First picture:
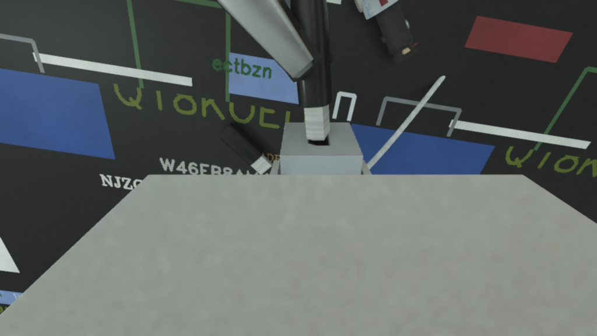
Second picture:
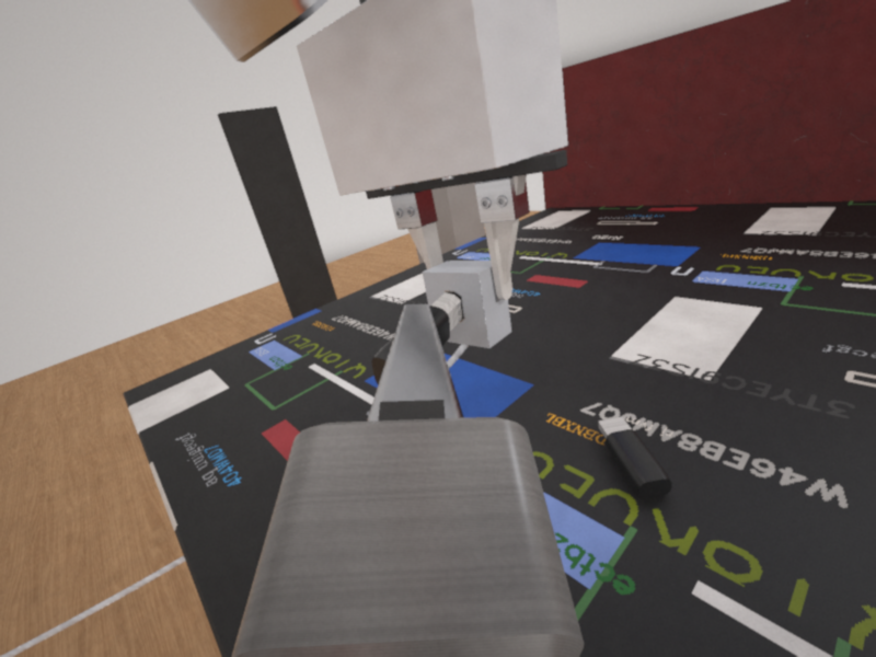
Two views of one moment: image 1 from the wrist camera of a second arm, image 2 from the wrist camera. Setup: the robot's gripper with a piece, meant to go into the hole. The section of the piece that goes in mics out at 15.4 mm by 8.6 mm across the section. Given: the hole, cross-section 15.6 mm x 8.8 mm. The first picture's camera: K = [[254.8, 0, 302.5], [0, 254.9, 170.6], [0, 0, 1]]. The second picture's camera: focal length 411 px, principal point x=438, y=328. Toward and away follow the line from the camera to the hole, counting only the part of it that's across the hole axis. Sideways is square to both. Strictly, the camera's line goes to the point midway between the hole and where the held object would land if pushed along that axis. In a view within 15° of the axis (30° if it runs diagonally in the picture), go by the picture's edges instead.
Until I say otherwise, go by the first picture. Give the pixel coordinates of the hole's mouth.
x=318, y=138

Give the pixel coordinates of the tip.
x=318, y=135

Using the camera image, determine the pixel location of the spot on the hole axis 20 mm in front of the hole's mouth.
x=319, y=95

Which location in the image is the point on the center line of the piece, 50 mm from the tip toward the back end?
x=309, y=11

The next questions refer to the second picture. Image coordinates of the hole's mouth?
x=455, y=307

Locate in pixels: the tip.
x=453, y=307

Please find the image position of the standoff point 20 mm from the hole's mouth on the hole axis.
x=429, y=322

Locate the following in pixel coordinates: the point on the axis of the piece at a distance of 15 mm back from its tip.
x=437, y=323

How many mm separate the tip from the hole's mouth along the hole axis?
1.3 mm

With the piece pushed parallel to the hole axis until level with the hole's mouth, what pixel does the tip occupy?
x=455, y=306

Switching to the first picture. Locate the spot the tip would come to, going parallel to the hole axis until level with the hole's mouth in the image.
x=318, y=138

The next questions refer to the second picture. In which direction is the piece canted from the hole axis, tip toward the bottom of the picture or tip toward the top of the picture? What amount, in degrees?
Up, 10 deg

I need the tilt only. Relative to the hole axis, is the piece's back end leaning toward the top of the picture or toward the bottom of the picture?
Down

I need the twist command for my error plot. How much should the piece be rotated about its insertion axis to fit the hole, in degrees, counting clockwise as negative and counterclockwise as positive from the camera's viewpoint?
14°
